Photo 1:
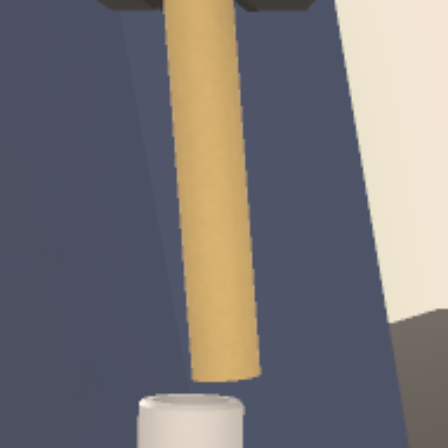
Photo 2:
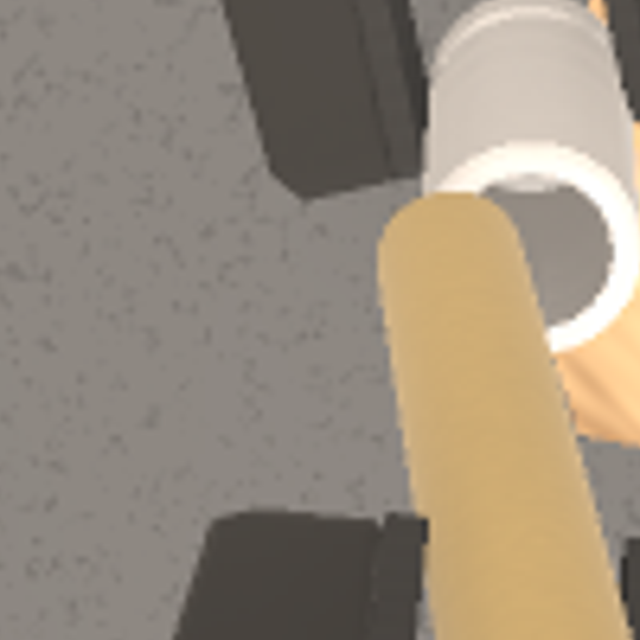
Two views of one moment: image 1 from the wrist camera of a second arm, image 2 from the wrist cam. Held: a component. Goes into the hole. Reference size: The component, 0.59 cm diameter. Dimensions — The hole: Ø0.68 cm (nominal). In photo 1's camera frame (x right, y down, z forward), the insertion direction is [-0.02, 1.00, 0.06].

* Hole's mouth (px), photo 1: (191, 399)
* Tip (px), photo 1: (226, 376)
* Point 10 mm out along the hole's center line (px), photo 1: (193, 286)
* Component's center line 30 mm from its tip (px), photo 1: (200, 27)
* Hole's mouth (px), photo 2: (530, 252)
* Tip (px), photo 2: (450, 261)
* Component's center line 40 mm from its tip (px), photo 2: (531, 637)
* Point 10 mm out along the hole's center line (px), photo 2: (530, 341)
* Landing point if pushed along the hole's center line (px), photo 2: (451, 242)
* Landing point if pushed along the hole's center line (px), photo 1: (225, 402)
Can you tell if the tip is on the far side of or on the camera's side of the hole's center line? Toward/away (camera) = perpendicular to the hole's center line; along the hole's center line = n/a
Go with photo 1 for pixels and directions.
Camera's side
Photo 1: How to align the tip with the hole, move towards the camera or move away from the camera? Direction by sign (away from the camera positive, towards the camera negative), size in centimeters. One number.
0.13
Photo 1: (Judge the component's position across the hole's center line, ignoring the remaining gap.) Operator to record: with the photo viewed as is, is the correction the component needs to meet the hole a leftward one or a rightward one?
Leftward
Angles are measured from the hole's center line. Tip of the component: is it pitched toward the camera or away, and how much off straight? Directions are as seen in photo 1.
Away, 2°
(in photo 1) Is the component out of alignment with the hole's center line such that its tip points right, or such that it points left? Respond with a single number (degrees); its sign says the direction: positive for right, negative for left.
5
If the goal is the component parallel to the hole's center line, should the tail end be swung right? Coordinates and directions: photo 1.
Yes
